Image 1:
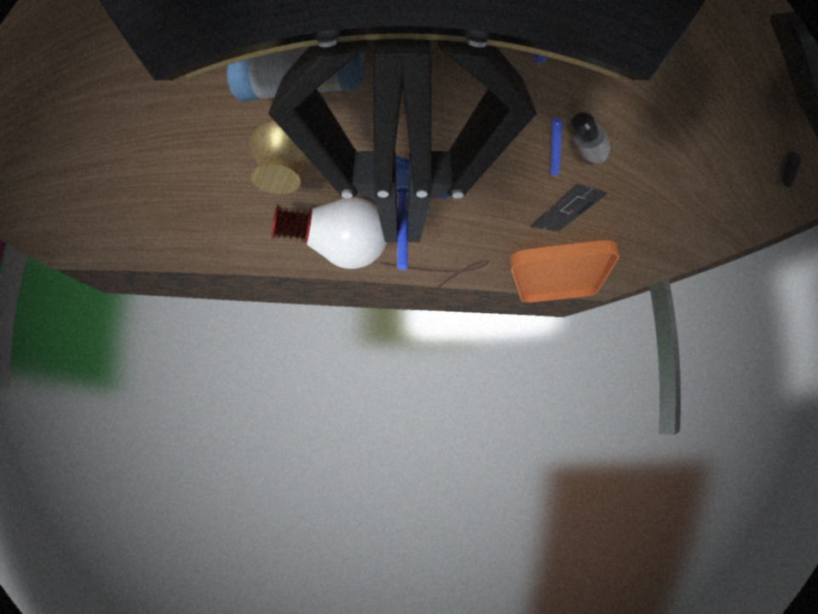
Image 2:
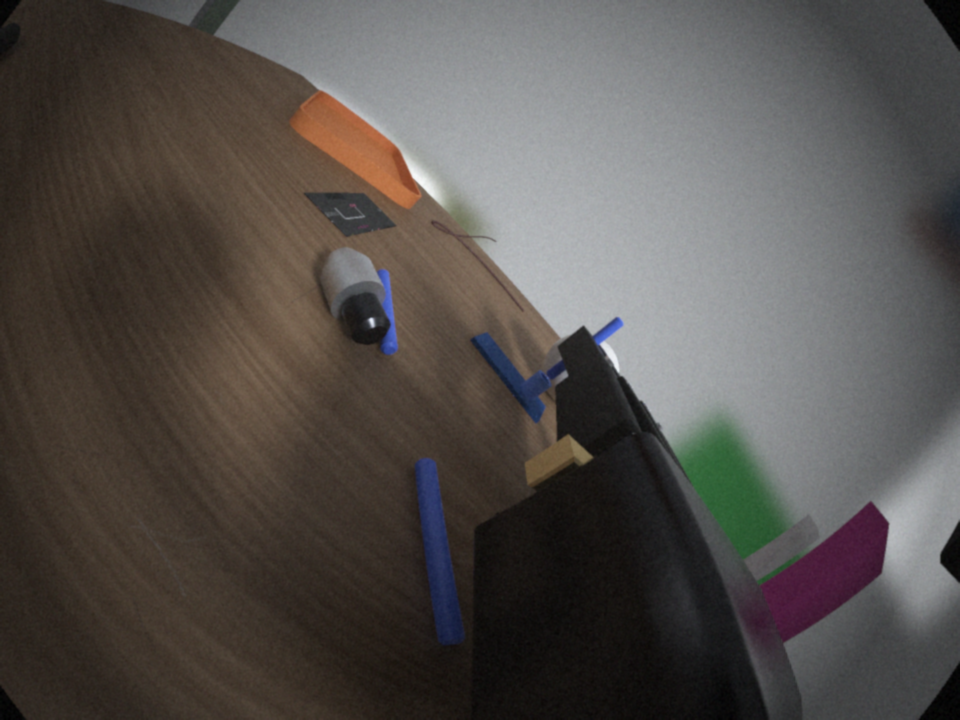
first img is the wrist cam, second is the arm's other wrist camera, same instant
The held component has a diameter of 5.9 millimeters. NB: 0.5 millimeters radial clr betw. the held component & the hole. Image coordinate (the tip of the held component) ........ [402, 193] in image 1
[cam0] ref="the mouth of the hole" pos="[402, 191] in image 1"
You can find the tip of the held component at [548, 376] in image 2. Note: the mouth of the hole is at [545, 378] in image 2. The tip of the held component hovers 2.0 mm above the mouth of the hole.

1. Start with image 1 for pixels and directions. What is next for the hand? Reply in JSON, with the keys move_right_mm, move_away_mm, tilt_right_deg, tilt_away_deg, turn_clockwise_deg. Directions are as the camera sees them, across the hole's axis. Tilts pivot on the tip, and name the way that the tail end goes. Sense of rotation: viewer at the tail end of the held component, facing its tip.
{"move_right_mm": 0.2, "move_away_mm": 0.0, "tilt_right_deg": 0, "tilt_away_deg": 0, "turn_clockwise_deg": 0}

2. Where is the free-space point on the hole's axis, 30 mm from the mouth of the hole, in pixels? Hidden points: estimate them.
[402, 233]

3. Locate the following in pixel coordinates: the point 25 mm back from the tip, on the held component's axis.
[402, 228]

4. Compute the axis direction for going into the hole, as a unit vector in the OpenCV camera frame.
[0.00, -0.97, 0.23]

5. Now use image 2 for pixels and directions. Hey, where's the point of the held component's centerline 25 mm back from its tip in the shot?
[584, 348]

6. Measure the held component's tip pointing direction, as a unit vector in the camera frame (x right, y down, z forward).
[-0.72, 0.60, 0.36]

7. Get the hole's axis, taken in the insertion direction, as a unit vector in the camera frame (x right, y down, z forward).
[-0.72, 0.60, 0.36]

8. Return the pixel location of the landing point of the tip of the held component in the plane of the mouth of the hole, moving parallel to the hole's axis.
[545, 378]

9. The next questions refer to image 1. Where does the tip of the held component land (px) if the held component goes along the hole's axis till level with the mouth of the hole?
[402, 191]
